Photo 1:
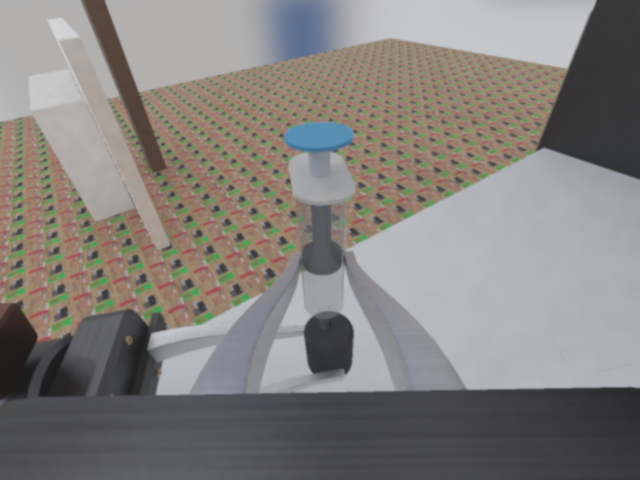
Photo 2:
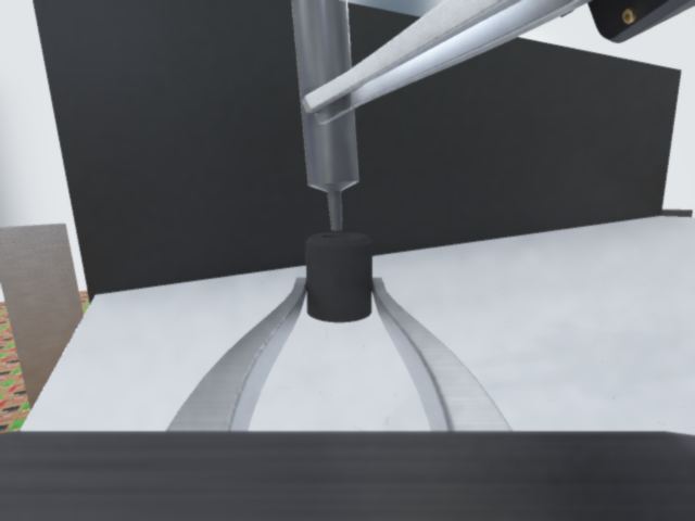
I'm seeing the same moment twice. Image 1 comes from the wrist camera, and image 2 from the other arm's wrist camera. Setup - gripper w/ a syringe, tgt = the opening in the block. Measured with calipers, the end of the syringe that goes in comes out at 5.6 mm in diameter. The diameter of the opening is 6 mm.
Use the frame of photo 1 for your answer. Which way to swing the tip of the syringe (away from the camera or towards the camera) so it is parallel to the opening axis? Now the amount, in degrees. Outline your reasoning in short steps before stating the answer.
Tip at [324, 326]
50 mm back along its center line: [322, 255]
If it were straight, that would be at [320, 261]
The difference has a component of 6.3 px away from the camera
At about 1.61 px/mm, that's 6.3 / 1.61 = 3.9 mm
Its rear end leans asin(3.9 / 50) = 4° that way, so its tip points towards the camera
=> 4 degrees away

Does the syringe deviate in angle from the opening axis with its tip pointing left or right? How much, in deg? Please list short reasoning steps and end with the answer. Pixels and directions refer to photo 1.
Tip at [324, 326]
50 mm back along its center line: [322, 255]
If it were straight, that would be at [320, 261]
The difference has a component of 1.7 px right
At about 2.26 px/mm, that's 1.7 / 2.26 = 0.8 mm
Its rear end leans asin(0.8 / 50) = 1° that way, so its tip points left
=> 1 degree left

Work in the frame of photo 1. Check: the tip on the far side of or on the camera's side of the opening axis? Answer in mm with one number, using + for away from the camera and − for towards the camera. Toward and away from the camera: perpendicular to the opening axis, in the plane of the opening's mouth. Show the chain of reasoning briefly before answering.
Photo 1: tip at [324, 326], opening at [325, 323]
Photo 2: tip at [337, 230], opening at [328, 236]
Let g be the gap along the axis, d the offset away from photo 1's camera, and s the offset to the right in photo 1
s ≈ -0.8 mm
In photo 1 it looks -1.5 mm out along the axis: 0.55 g + 0.83 d = -1.5
In photo 2 it looks 2.4 mm out along the axis: 0.99 g + 0.02 d + 0.14 s = 2.4
Solving: g = 2.6 mm, d = -3.5 mm
=> -3.5
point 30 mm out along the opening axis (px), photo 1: [324, 288]
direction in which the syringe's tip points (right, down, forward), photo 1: [0.04, 0.78, 0.62]
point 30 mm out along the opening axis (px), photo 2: [328, 159]
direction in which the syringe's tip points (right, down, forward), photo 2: [0.08, 0.98, 0.19]
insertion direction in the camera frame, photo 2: [0.00, 0.98, 0.21]
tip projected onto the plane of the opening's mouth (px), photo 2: [337, 236]
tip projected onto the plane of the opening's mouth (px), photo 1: [324, 328]

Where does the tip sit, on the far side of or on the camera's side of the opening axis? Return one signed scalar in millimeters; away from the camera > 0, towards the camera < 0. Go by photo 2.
-1.3

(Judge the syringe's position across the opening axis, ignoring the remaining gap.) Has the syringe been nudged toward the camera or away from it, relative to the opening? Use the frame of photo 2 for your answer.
Toward it
